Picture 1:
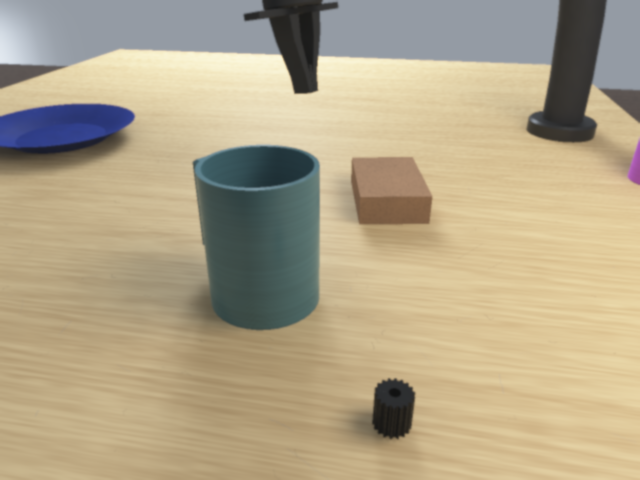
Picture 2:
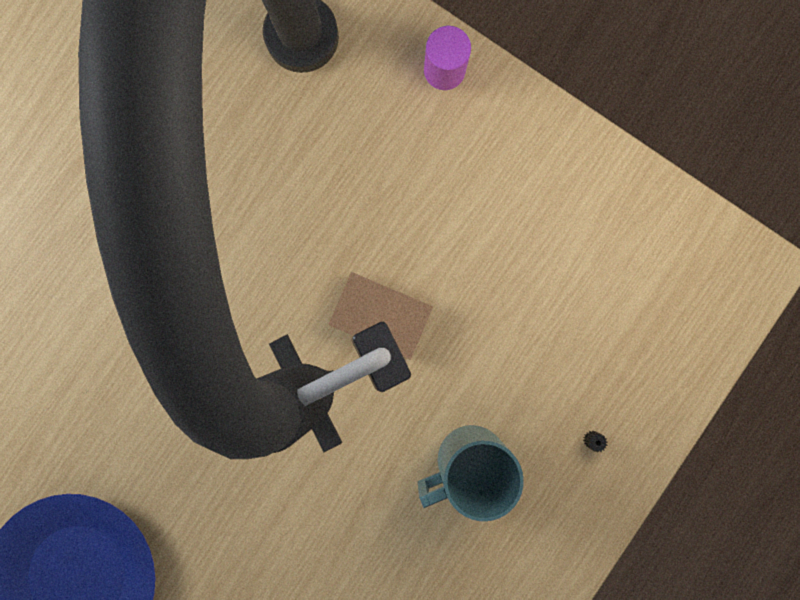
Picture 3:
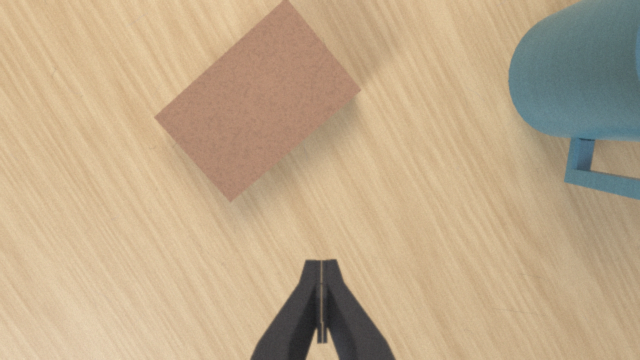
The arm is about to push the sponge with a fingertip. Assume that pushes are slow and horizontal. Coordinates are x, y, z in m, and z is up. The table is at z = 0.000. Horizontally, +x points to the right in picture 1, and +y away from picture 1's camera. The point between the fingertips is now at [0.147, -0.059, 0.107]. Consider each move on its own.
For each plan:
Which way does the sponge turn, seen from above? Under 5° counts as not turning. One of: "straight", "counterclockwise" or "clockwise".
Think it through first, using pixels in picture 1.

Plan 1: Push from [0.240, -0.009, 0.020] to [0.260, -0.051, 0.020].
Center of mass: [387, 188]
Path: [390, 159] to [413, 173]
Looking along the push, its line passes 0.038 m left of the center of mass.
Pushing on the left turns it clockwise.
Answer: clockwise

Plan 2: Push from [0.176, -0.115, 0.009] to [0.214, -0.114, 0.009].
Center of mass: [387, 188]
Path: [336, 209] to [375, 208]
Looking along the push, its line passes 0.036 m right of the center of mass.
Pushing on the right turns it counterclockwise.
Answer: counterclockwise

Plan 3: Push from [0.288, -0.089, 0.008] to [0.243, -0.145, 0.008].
Center of mass: [387, 188]
Path: [446, 199] to [410, 224]
Looking along the push, its line passes 0.053 m left of the center of mass.
Pushing on the left turns it clockwise.
Answer: clockwise

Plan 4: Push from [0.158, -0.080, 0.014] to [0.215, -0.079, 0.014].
Center of mass: [387, 188]
Path: [317, 189] to [373, 188]
The line of the push goes through the center of mass.
That leaves almost no lever to turn it.
Answer: straight

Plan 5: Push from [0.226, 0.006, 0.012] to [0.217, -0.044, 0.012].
Center of mass: [387, 188]
Path: [376, 161] to [372, 177]
Looking along the push, its line passes 0.018 m right of the center of mass.
Pushing on the right turns it counterclockwise.
Answer: counterclockwise
